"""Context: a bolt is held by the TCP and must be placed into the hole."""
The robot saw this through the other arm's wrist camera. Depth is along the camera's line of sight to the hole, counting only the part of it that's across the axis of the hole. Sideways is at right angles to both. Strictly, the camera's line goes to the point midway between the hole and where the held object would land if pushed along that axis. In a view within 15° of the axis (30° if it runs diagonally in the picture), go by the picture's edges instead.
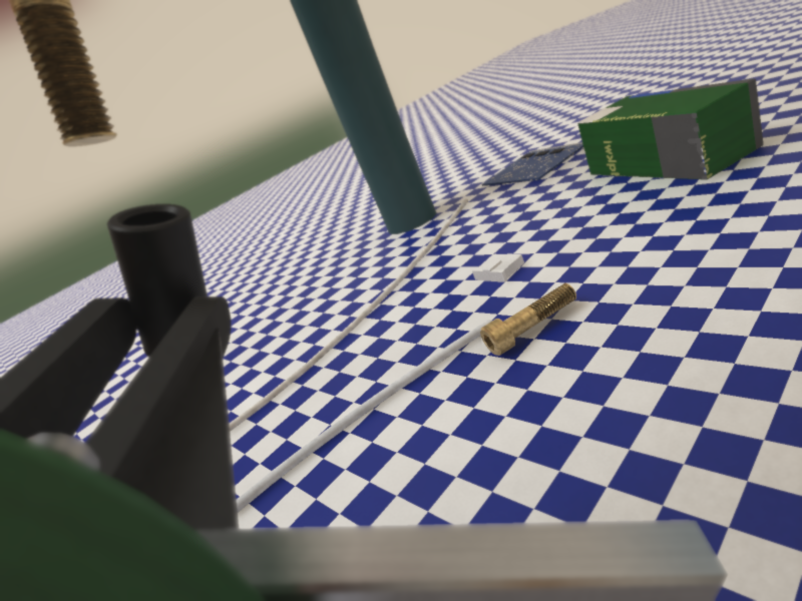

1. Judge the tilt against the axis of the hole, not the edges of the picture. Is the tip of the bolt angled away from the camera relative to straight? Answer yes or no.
no
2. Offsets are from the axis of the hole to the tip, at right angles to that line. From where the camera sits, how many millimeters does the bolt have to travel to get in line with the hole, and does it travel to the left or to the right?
5.4 mm, to the right
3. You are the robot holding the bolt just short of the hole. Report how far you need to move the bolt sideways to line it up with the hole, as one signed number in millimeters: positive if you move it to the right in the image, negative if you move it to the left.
+5.4 mm
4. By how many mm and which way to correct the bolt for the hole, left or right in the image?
5.4 mm right
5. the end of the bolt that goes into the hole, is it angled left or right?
right
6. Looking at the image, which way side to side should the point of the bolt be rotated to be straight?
Left
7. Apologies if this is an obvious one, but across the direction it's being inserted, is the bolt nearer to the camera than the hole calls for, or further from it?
further
